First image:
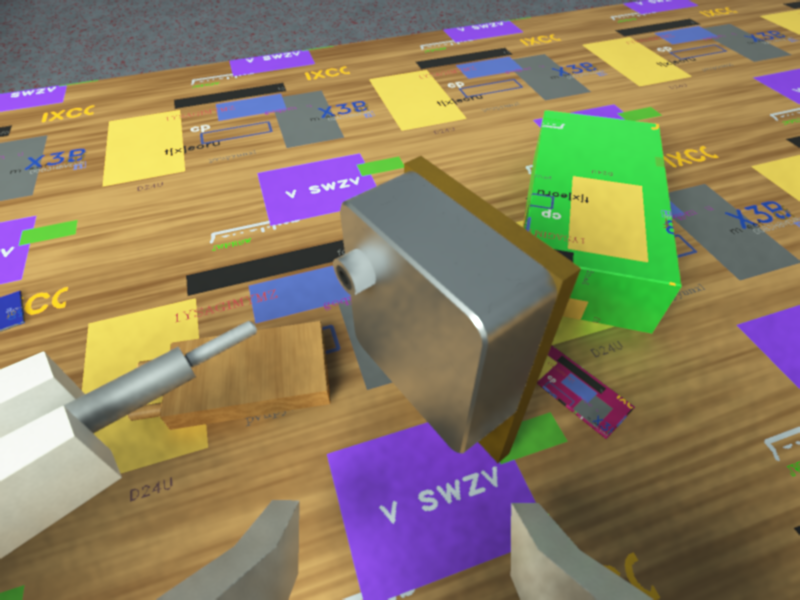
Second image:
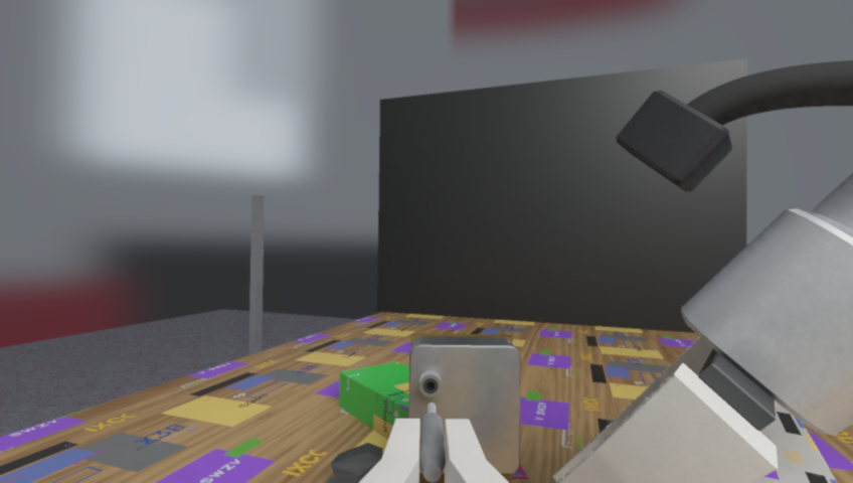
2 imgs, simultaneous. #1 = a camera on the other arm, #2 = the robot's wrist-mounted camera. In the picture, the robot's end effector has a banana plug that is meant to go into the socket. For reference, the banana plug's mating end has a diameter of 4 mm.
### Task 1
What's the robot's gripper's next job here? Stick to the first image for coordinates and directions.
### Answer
It's lined up and straight, so guide it straight in.
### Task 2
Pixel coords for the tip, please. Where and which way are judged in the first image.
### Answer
[254, 326]
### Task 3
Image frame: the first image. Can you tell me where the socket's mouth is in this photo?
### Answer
[343, 277]
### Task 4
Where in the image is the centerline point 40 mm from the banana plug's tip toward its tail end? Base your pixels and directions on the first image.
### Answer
[94, 411]
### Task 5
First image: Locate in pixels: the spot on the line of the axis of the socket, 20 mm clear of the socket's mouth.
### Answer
[280, 311]
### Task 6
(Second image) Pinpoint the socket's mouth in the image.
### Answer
[430, 386]
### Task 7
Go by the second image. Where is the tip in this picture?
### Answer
[431, 406]
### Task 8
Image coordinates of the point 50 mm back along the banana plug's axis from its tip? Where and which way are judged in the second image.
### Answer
[432, 464]
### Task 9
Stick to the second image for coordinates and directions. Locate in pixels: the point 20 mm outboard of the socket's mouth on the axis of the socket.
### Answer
[430, 400]
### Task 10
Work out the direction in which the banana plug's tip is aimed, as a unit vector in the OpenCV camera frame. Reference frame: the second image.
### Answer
[0.01, 0.01, 1.00]
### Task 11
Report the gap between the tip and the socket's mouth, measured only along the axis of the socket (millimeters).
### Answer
27.9 mm
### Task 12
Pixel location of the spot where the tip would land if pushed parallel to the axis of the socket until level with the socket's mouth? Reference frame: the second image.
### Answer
[430, 386]
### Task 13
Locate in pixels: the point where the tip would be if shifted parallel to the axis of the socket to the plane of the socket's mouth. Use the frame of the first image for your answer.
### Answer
[344, 278]
